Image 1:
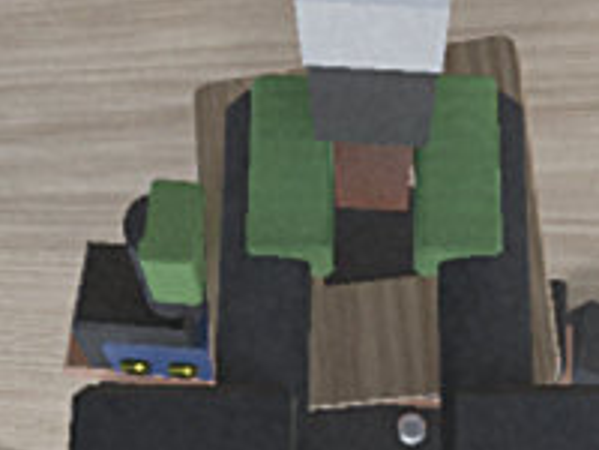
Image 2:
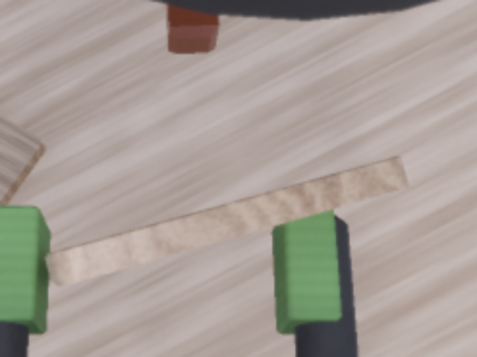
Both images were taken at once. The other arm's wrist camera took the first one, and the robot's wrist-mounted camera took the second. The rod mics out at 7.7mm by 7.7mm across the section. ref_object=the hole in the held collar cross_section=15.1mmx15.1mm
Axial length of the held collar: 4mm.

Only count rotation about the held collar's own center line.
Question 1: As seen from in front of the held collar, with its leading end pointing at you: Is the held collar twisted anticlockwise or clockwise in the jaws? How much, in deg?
11° anticlockwise
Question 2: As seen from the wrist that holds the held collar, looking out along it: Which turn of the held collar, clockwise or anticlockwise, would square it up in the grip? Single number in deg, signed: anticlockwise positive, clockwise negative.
11
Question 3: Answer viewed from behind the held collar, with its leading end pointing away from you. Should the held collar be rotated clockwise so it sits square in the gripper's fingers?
No
